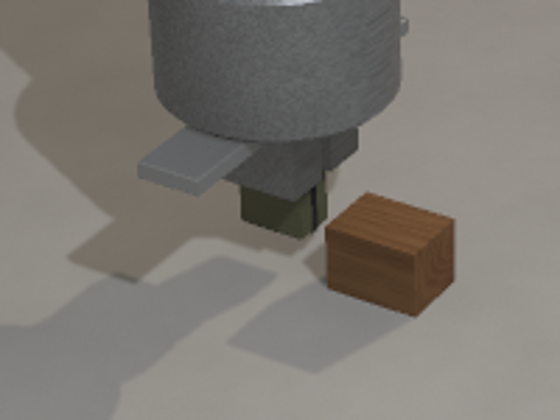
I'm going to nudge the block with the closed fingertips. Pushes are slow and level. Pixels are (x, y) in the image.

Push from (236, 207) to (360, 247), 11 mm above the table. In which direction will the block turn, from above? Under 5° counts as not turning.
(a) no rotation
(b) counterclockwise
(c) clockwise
a

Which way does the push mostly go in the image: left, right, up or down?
right
